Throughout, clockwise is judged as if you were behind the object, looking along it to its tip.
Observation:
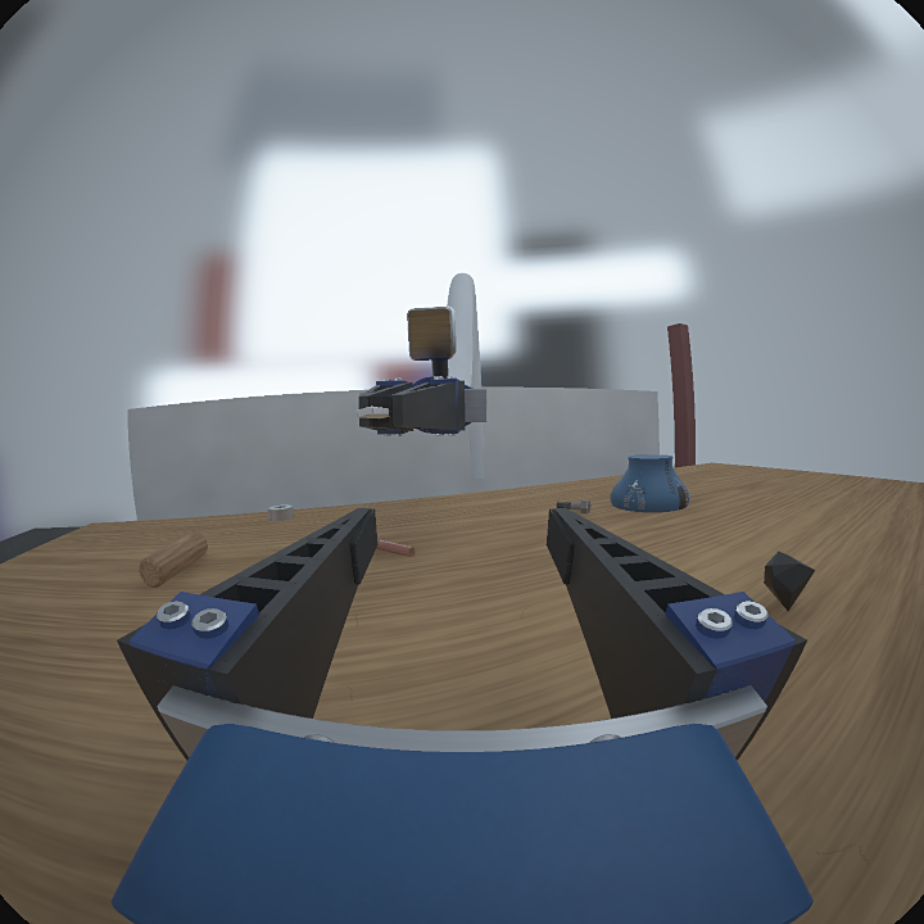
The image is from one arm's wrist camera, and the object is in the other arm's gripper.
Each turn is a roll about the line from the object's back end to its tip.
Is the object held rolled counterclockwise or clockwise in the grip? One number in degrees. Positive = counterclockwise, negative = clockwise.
-11

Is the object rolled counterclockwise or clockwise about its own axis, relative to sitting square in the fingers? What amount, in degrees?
Clockwise, 11 degrees
